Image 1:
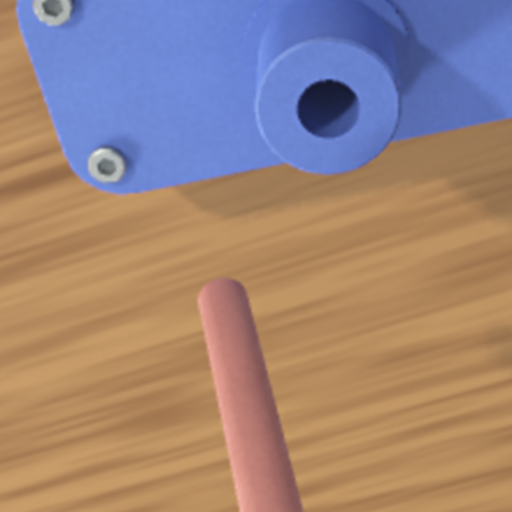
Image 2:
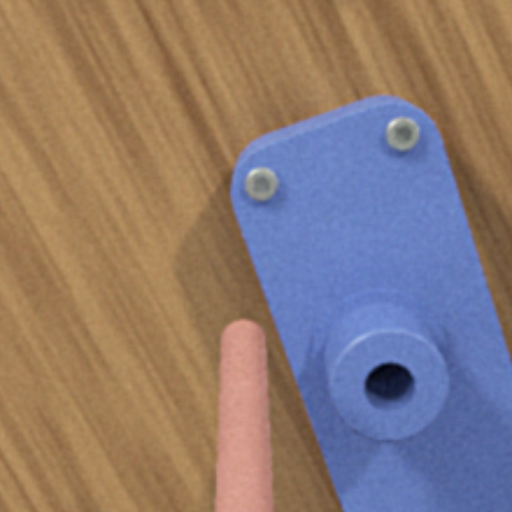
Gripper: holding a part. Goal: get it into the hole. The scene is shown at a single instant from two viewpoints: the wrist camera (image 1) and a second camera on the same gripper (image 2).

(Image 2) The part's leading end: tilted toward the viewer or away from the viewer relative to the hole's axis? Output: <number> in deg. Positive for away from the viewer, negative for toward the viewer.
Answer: -10
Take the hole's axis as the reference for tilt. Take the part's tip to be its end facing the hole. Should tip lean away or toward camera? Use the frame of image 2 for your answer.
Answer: away
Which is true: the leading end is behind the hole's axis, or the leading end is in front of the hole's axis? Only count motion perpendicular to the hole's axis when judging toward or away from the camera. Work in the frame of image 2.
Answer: in front
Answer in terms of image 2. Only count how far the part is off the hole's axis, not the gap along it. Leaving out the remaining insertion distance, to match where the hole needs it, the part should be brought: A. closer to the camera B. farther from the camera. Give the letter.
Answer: B
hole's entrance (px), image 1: [328, 109]
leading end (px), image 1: [222, 299]
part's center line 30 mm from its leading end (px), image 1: [257, 450]
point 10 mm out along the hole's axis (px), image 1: [329, 145]
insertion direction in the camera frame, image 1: [0.00, -0.57, 0.82]
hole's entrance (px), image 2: [389, 386]
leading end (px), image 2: [243, 340]
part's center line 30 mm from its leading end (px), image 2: [244, 455]
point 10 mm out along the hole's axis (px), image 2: [397, 409]
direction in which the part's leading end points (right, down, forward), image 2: [0.01, -0.42, 0.91]
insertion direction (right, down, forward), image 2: [0.03, -0.26, 0.96]
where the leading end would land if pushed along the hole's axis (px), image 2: [244, 319]
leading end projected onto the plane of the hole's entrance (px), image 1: [227, 254]
